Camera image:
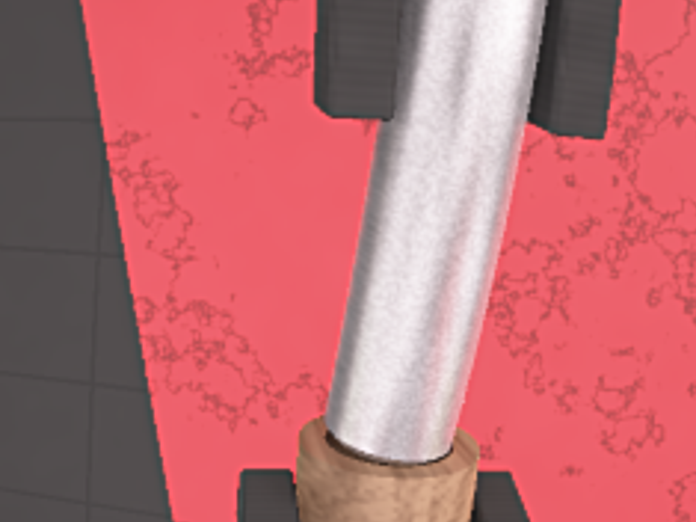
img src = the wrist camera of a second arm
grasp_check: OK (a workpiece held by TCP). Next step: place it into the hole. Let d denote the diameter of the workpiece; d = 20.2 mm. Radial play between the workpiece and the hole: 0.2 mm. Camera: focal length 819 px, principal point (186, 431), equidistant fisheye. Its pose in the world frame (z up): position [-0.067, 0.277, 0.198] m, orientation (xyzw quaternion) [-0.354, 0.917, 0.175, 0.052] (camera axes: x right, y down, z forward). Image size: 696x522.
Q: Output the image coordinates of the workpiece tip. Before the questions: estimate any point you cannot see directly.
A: (385, 438)
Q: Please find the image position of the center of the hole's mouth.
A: (389, 440)
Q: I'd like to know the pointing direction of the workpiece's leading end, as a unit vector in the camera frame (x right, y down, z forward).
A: [-0.11, 0.89, 0.45]
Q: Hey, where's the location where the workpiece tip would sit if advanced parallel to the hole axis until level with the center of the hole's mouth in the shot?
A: (385, 446)
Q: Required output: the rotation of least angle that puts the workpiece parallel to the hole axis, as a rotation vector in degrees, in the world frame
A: [2, 3, 7]
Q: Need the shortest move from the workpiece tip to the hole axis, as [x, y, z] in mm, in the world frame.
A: [-0.4, -0.6, -2.7]
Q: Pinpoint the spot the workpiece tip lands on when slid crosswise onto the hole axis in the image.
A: (390, 432)
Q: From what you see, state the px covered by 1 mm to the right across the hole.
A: 6.3
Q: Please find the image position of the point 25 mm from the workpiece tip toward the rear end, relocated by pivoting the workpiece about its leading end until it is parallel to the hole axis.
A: (398, 277)
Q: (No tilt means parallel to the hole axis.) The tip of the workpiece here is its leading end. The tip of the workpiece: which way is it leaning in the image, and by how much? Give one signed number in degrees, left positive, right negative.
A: 8°
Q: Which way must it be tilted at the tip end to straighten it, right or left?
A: right
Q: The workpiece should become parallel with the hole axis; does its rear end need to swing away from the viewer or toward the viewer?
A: away
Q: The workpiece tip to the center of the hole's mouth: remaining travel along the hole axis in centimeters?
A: 0.14 cm
